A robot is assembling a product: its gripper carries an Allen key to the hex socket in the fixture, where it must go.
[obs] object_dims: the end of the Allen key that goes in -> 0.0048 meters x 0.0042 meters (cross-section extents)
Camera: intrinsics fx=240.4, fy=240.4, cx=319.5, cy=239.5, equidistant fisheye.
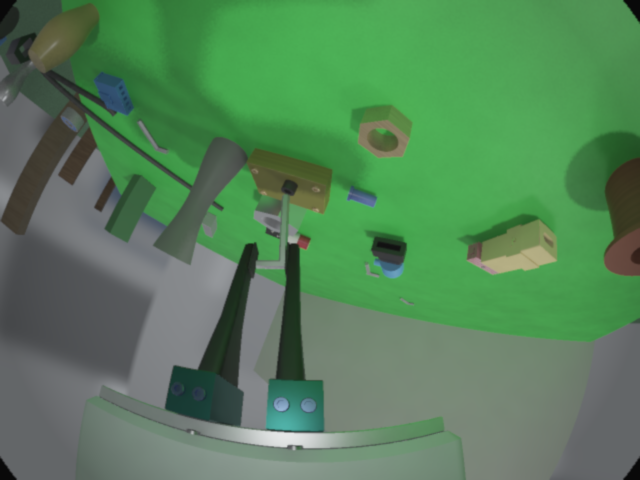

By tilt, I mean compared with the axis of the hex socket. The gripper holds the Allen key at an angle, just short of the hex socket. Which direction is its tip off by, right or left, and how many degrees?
Left, 20 degrees
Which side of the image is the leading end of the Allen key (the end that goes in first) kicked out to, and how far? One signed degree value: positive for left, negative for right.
20°
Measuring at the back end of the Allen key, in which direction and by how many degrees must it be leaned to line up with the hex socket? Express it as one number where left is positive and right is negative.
+20°
